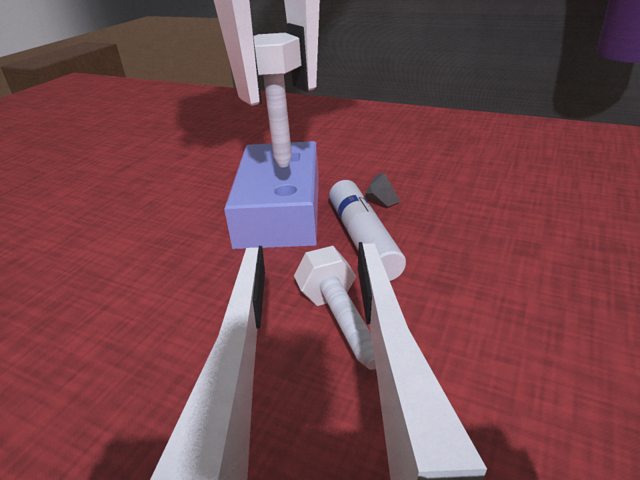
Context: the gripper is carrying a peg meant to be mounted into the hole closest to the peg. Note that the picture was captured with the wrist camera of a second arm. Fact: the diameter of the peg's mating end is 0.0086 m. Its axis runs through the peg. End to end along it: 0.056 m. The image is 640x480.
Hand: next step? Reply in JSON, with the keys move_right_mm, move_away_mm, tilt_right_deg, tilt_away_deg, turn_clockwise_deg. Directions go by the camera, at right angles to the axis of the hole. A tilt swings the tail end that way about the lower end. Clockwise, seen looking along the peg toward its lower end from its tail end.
{"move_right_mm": -0.5, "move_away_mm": 0.8, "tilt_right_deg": 0, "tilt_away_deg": 0, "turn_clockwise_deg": 0}
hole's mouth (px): [285, 190]
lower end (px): [283, 164]
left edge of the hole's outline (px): [274, 191]
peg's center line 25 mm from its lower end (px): [277, 113]
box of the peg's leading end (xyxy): [278, 162, 288, 167]
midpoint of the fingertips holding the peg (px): [278, 94]
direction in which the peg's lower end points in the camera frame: [0.06, 0.82, 0.57]
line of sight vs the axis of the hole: 62°
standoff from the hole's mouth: 13.8 mm
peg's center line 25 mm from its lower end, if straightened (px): [277, 113]
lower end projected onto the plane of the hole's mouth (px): [286, 190]
